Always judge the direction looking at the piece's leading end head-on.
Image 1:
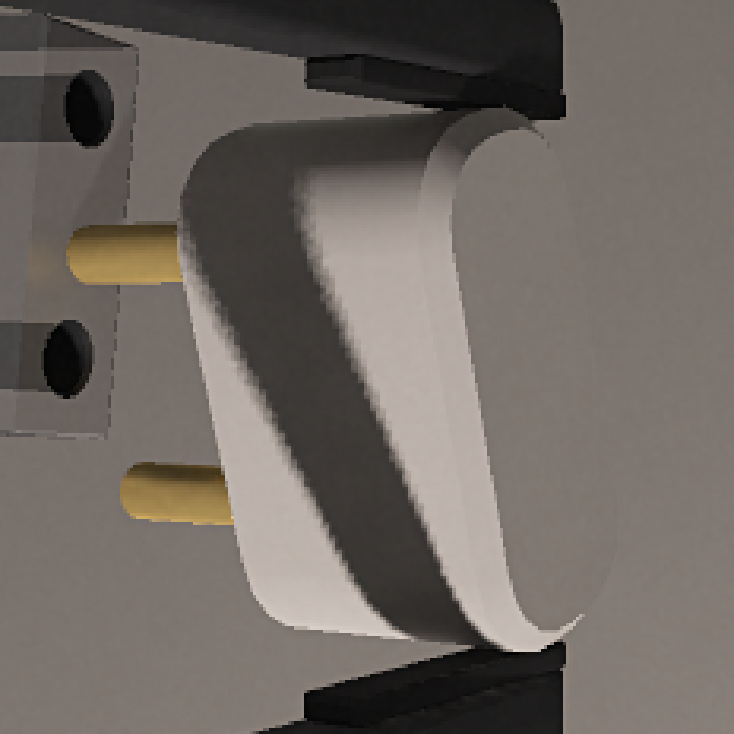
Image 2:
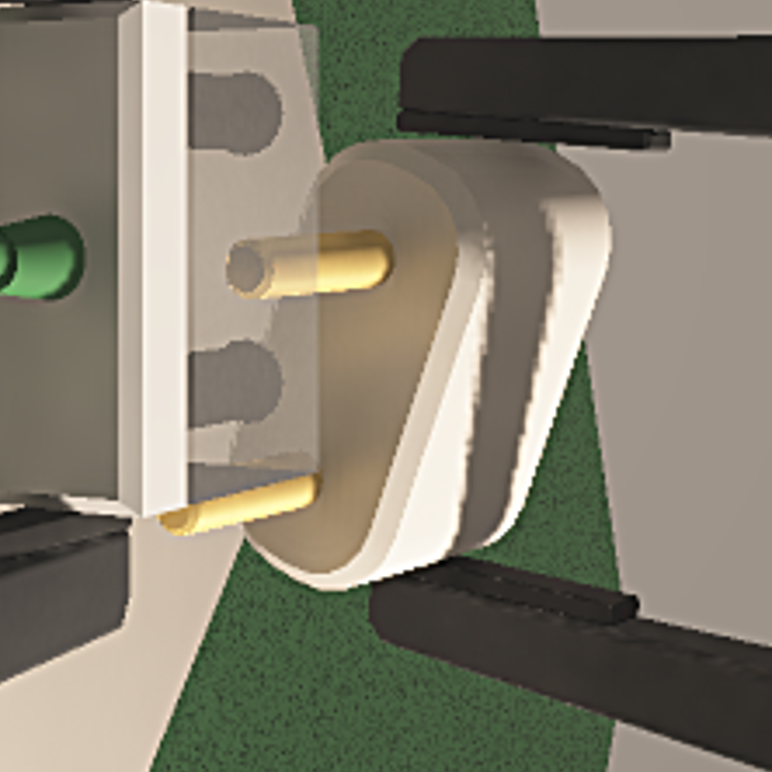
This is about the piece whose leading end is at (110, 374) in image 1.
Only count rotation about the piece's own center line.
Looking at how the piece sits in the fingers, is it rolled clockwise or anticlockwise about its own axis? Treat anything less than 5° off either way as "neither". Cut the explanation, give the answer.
clockwise
